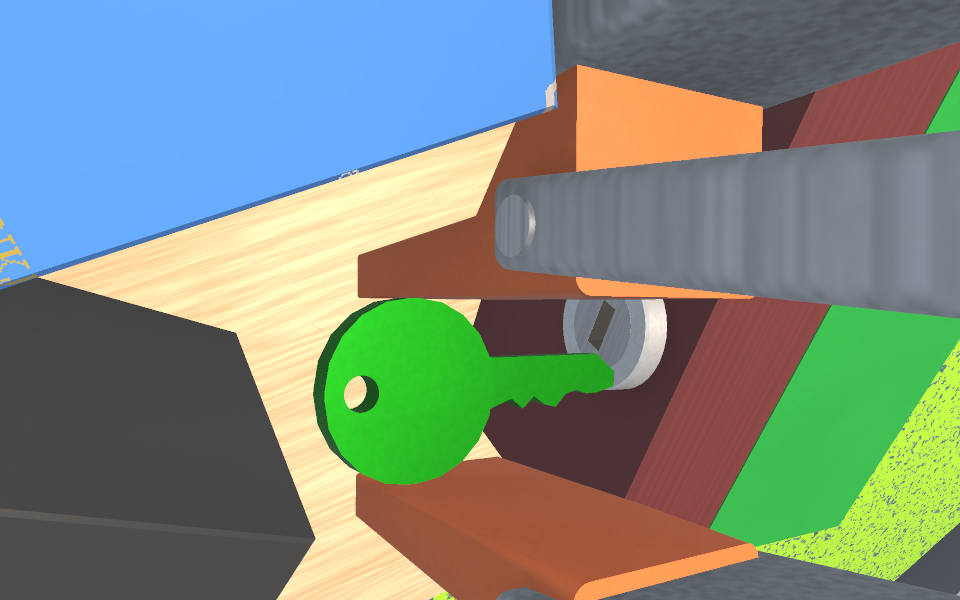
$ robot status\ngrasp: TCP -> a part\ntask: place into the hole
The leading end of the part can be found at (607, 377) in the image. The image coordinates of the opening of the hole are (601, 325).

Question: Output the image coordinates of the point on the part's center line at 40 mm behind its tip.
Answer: (320, 394)
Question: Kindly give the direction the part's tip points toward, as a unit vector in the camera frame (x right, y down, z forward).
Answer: [0.85, 0.01, 0.53]
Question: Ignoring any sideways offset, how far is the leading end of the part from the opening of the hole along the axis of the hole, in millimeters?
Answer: 6 mm
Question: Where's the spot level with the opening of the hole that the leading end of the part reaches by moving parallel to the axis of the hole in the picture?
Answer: (641, 375)
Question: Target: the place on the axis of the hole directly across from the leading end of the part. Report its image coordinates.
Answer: (568, 325)
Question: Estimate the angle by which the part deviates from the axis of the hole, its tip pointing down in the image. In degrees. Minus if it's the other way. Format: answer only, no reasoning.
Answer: 0
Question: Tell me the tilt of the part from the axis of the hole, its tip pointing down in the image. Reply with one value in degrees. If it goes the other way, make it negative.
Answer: 0
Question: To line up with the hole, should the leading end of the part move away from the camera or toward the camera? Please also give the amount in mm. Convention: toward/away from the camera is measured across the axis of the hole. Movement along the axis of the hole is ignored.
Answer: Away, 8 mm
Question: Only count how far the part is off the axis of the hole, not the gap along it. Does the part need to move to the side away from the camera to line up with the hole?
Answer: Yes
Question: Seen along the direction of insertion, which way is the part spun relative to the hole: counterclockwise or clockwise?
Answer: It's spun counterclockwise.
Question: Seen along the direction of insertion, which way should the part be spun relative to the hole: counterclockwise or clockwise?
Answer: It should be spun clockwise.
